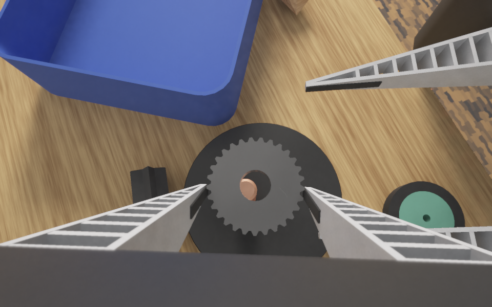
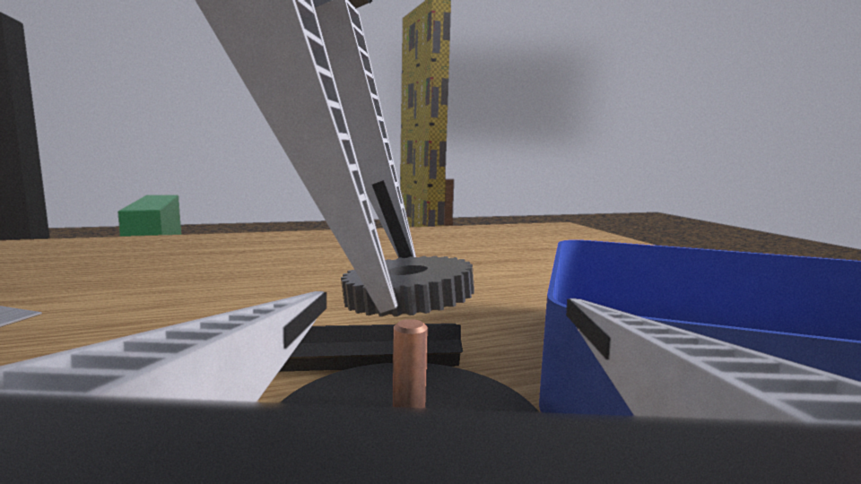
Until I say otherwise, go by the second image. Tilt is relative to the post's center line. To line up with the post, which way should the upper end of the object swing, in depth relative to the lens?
Toward the lens
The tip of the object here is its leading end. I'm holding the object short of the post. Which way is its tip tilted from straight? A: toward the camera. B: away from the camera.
A
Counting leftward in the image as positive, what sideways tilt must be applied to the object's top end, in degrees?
-6°
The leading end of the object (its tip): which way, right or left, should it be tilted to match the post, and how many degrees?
Left, 6°
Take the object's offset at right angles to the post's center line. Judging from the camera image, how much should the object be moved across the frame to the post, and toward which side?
0.7 mm toward the right
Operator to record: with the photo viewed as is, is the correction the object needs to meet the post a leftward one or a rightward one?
Rightward
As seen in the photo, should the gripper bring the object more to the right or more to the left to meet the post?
It should bring it more to the right.
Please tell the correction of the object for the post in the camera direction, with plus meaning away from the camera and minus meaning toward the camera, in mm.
+5.5 mm
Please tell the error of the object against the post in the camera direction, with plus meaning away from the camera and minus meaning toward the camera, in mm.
-5.5 mm
